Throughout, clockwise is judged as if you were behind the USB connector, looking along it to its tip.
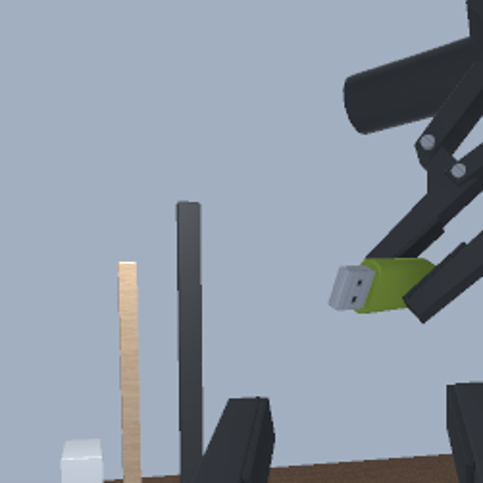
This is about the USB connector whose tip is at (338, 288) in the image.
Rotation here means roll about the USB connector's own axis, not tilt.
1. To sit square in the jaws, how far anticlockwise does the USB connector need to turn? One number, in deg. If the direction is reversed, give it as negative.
+17
